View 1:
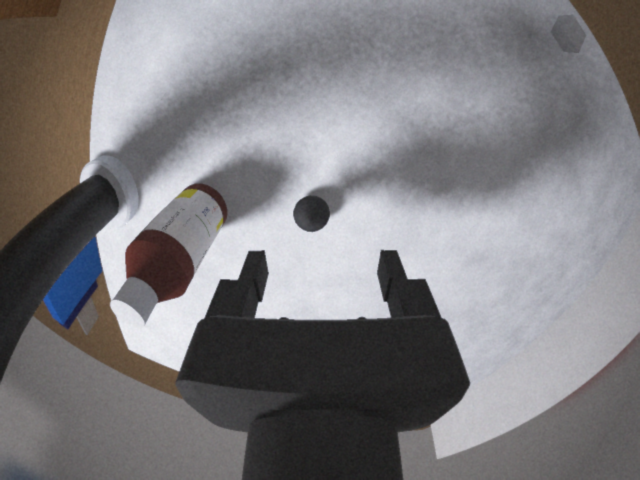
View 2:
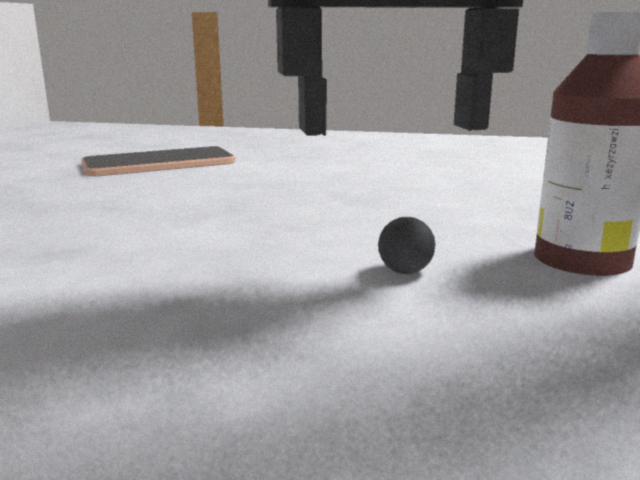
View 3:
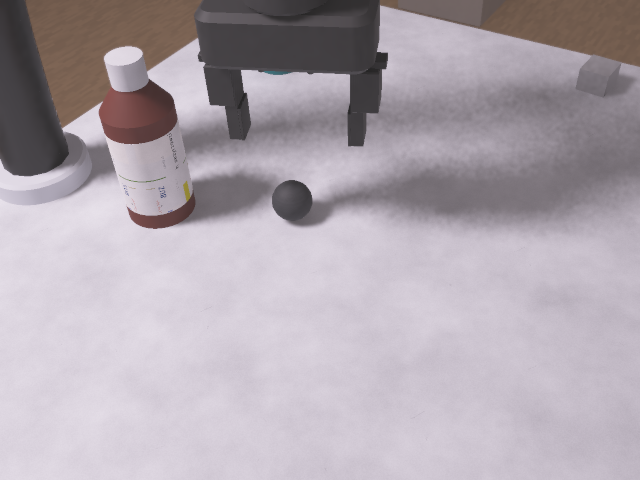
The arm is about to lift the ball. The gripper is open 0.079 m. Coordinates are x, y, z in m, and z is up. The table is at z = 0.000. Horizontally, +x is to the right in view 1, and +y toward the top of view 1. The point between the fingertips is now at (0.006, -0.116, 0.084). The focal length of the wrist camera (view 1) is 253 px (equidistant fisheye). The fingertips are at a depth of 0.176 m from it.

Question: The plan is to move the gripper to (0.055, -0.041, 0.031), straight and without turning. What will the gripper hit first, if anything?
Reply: Nothing

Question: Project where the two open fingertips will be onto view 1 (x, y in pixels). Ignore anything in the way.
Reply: (336, 136) and (434, 143)
